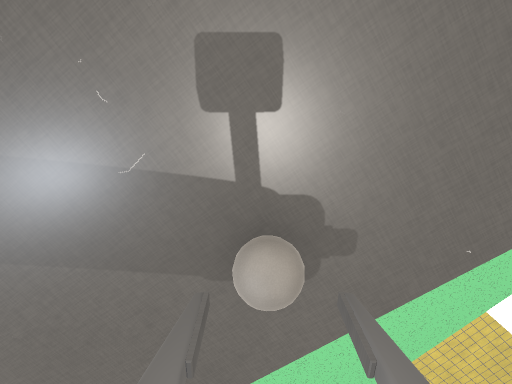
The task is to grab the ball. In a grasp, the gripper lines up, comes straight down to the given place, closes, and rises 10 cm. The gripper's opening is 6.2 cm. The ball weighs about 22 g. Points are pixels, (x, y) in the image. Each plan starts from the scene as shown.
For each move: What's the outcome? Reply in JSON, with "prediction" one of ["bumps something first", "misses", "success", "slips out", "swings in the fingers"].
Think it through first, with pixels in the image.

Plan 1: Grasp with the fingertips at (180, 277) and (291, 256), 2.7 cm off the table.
Way in: a finger hits the ball at (294, 268).
Answer: {"prediction": "bumps something first"}

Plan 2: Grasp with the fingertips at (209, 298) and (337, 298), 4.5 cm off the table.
Way in: clear.
Between the pads: nothing. They close 0.4 cm short of it.
Answer: {"prediction": "misses"}

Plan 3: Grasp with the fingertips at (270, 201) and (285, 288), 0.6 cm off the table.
Way in: clear.
The fingers overlap it by 3.5 cm from their tips.
Width at the pads: 4.0 cm
Once gripped, the pads press on it about 10° from head-on.
Weight: about 22 g
Center of mass: (268, 271), 0.8 cm horizontally from the middle of where it's gripped
The pads can hold that.
Answer: {"prediction": "success"}

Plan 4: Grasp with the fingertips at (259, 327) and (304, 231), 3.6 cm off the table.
Way in: clear.
The fingers overlap it by 0.5 cm from their tips.
They meet a corner or a slope.
That's too steep for friction to hold.
Answer: {"prediction": "slips out"}

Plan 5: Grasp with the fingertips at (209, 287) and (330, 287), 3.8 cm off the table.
Way in: clear.
The fingers overlap it by 0.4 cm from their tips.
They meet a corner or a slope.
That's too steep for friction to hold.
Answer: {"prediction": "slips out"}

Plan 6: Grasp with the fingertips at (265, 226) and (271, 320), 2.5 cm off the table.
Way in: clear.
The fingers overlap it by 1.7 cm from their tips.
Width at the pads: 3.9 cm
Once gripped, the pads press on it about 10° from head-on.
Weight: about 22 g
Center of mass: (268, 271), 0.0 cm horizontally from the middle of where it's gripped
The pads can hold that.
Answer: {"prediction": "success"}
